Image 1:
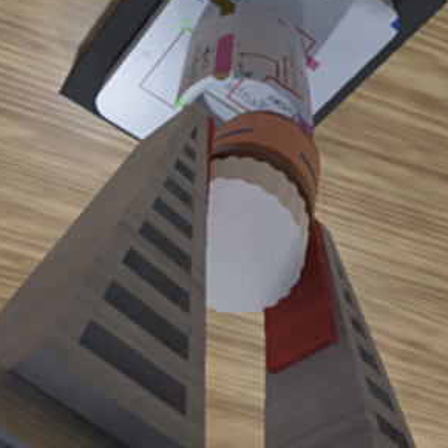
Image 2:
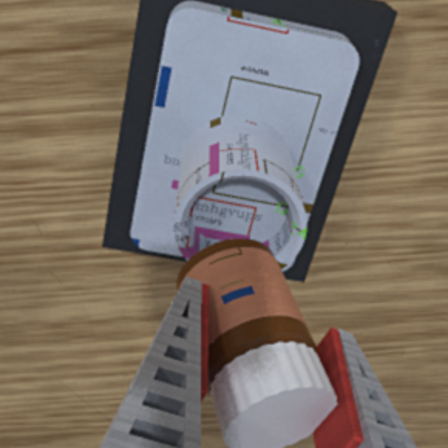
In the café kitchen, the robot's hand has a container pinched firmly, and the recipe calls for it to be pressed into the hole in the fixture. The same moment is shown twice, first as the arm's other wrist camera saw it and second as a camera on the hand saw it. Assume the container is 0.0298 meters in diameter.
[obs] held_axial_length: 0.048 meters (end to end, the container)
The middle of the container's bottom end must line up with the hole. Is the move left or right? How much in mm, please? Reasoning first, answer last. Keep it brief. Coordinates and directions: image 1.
Leading end at (264, 162), hole at (241, 132)
Gap along the axis ≈ 15.5 mm
Pushed straight in, it lands at (264, 127)
Its miss has a component of 22.3 px right
Scale that way ≈ 3.48 px/mm
Offset = 22.3 / 3.48 = 6.4 mm
Answer: 6.4 mm left

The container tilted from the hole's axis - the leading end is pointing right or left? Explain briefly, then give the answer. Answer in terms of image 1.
Leading end at (264, 162)
30 mm back along its center line: (245, 209)
If it were straight, that would be at (264, 247)
The difference has a component of 20.1 px left
At about 4.54 px/mm, that's 20.1 / 4.54 = 4.4 mm
Its back end leans asin(4.4 / 30) = 8° that way, so its leading end points right
Answer: Right

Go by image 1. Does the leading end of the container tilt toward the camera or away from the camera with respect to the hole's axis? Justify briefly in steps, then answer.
If it were straight, the container would be seen about 39° from end-on
It's seen about 21° from end-on
Its back end leans 39 - 21 = 18° toward the camera, so its leading end points away from the camera
Answer: Away
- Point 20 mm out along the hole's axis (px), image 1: (239, 177)
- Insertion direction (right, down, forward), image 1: [0.06, -0.53, 0.85]
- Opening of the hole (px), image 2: (240, 228)
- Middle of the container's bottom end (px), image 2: (224, 270)
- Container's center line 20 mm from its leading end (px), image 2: (245, 325)
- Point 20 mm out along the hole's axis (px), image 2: (242, 267)
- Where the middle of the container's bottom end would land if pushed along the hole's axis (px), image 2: (223, 240)

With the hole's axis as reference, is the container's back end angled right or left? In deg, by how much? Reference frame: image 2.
15° right
